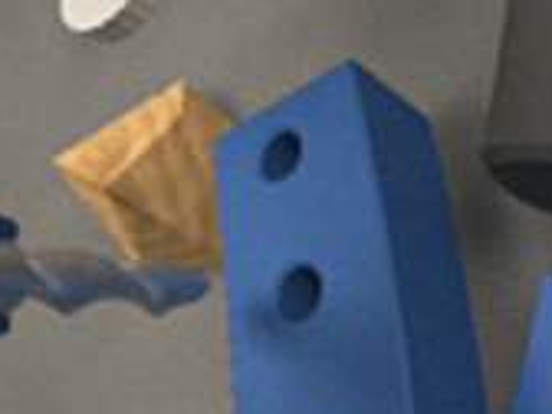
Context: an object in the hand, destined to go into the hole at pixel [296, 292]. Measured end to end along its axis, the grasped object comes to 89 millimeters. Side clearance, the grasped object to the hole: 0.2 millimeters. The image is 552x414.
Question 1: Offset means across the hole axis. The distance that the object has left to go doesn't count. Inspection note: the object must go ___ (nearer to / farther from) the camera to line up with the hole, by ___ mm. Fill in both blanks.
Nearer to, 11.8 mm

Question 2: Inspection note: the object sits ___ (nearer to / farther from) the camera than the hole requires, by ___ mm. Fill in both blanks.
Farther from, 11.8 mm

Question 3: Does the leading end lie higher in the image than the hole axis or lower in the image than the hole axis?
Lower

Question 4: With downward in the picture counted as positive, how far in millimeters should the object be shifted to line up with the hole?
-7.3 mm

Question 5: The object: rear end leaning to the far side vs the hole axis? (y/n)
No

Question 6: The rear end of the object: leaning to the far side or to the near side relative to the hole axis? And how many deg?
Near side, 19°
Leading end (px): (187,292)
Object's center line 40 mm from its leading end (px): (48,280)
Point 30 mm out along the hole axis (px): (180,242)
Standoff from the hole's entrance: 14.1 mm
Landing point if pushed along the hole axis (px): (238,311)
